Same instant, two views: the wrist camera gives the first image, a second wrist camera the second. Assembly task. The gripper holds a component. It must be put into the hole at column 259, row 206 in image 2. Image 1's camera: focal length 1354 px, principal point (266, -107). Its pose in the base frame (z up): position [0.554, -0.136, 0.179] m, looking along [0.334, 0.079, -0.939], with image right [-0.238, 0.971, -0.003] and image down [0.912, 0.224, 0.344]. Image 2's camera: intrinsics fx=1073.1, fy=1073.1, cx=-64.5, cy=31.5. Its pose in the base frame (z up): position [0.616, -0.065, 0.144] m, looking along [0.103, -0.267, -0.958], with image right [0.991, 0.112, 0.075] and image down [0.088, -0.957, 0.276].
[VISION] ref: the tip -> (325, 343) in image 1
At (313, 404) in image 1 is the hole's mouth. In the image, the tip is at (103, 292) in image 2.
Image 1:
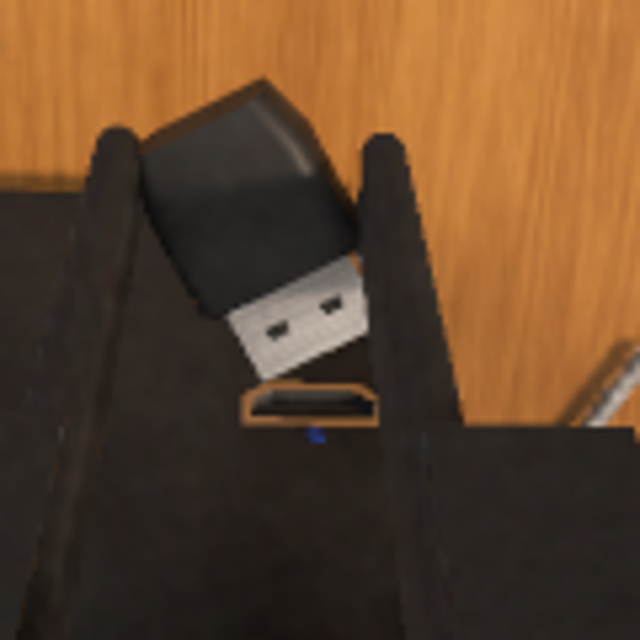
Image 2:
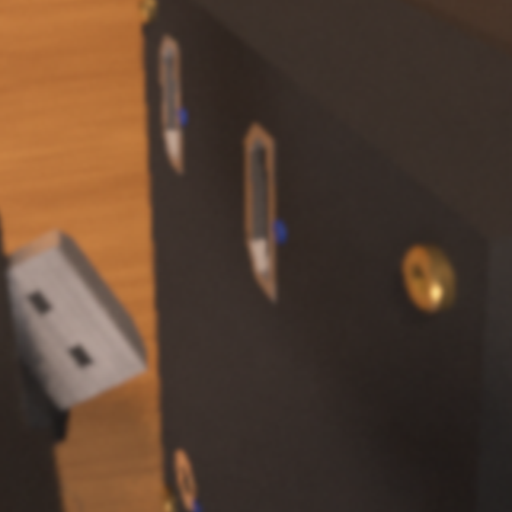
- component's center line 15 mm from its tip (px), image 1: (256, 218)
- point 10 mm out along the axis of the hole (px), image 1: (317, 332)
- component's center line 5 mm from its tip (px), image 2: (54, 317)
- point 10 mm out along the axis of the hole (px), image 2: (157, 219)
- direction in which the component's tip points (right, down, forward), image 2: [0.80, -0.51, -0.31]
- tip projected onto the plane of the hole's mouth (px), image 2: (310, 265)
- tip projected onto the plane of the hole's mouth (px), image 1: (318, 481)

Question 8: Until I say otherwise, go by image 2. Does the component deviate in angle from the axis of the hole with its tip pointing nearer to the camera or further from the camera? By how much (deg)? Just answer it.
27° nearer

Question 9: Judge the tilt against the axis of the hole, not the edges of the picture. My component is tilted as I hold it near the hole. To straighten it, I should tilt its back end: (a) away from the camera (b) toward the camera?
b

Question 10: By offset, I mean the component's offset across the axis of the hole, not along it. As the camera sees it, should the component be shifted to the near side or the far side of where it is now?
the far side

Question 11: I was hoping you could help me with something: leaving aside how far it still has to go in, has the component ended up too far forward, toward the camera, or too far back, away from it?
forward

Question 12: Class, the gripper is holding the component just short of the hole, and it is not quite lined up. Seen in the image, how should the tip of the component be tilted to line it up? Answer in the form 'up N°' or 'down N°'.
down 19°

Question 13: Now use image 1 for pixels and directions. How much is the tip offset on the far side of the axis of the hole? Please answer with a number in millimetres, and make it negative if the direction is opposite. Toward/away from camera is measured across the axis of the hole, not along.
-11.9
